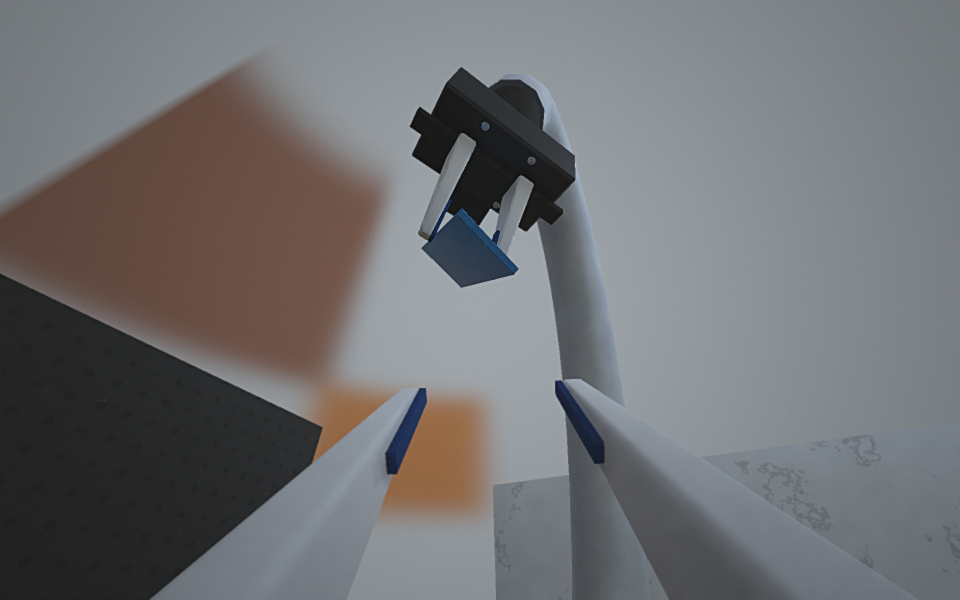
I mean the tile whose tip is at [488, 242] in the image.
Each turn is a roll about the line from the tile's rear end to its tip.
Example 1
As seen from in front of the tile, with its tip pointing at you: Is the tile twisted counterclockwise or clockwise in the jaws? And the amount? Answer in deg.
Clockwise, 15°
